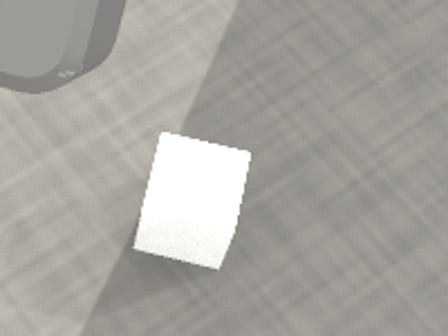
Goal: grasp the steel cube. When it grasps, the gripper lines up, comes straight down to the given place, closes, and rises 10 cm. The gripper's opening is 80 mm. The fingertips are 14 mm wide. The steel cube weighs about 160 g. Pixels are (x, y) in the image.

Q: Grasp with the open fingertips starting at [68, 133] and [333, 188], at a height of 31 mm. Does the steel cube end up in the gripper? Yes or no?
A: No
